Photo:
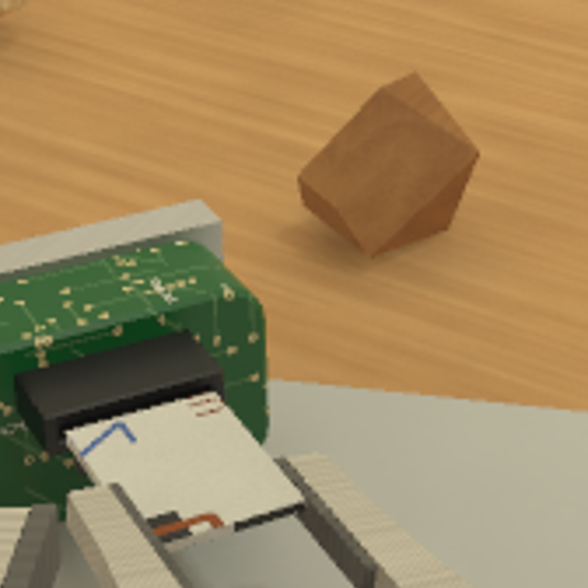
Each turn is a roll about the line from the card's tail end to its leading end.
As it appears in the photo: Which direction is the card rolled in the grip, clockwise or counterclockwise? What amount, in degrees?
counterclockwise, 9 deg
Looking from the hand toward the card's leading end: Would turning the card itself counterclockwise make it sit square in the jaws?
no
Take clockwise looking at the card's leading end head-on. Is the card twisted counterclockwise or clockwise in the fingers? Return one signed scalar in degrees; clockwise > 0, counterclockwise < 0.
9
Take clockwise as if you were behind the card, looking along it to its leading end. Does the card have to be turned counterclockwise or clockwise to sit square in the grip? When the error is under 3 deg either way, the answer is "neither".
clockwise
